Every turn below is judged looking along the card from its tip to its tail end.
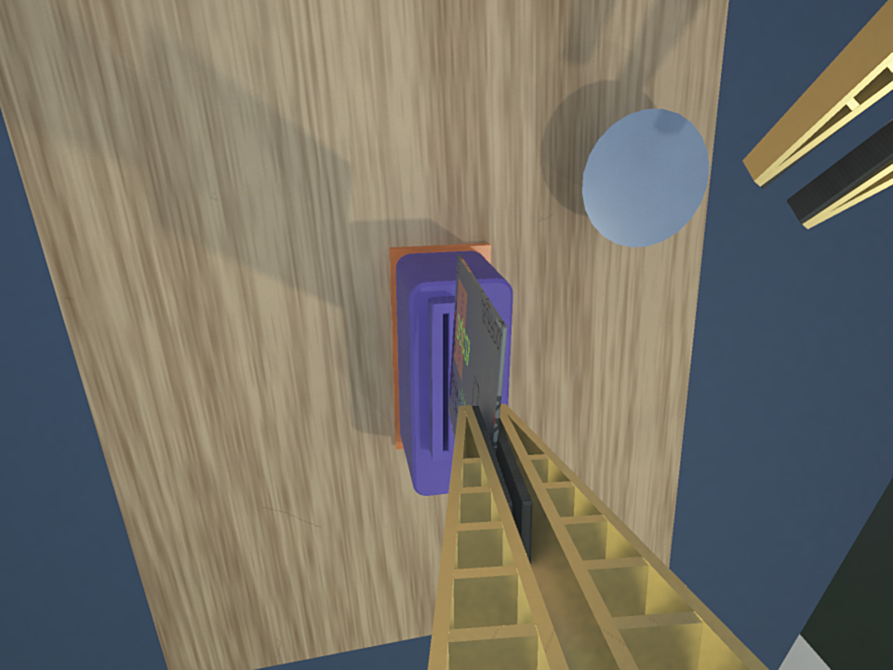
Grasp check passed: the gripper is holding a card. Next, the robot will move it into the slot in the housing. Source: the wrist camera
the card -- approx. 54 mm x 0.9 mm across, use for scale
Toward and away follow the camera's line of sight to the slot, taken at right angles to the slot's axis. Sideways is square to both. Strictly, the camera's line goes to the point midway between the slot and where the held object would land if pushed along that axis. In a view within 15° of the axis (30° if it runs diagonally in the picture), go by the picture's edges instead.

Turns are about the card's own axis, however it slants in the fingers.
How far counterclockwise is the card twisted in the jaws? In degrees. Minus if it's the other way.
4
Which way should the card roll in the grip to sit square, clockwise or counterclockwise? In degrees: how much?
4 degrees clockwise
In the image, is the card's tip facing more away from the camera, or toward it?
Away
